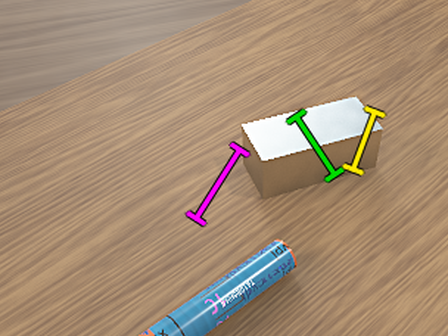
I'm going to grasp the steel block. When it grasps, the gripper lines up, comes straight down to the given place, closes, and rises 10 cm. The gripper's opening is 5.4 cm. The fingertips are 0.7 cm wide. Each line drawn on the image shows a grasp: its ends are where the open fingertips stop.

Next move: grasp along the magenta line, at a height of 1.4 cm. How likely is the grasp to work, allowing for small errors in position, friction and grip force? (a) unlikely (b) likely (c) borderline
a
